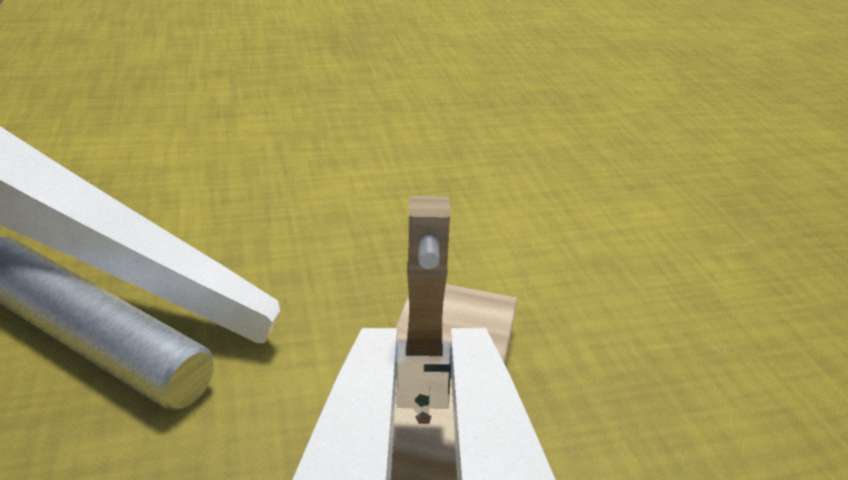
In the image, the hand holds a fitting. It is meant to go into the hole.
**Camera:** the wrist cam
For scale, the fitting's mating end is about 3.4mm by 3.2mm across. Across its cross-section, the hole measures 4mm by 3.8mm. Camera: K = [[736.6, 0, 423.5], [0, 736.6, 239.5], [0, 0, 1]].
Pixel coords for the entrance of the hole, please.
(423, 418)
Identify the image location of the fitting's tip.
(422, 410)
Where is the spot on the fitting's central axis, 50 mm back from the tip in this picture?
(428, 220)
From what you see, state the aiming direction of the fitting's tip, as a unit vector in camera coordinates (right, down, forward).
[-0.03, 0.82, 0.57]
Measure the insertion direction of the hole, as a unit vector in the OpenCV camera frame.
[-0.06, 0.82, 0.57]
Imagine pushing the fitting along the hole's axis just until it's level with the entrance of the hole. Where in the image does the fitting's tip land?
(420, 427)
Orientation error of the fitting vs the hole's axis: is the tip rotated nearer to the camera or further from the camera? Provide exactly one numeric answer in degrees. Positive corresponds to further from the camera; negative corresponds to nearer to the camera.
0
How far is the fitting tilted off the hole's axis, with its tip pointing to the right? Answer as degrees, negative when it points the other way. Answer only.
2
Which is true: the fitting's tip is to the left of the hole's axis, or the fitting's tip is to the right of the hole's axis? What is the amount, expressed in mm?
Left, 0.4 mm
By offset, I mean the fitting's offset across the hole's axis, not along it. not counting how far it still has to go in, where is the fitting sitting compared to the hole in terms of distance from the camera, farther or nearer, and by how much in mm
nearer, 2.6 mm
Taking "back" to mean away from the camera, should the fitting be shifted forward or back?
back
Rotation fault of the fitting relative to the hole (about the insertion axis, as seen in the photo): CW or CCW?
CCW
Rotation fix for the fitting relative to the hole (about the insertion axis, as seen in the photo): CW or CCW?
CW
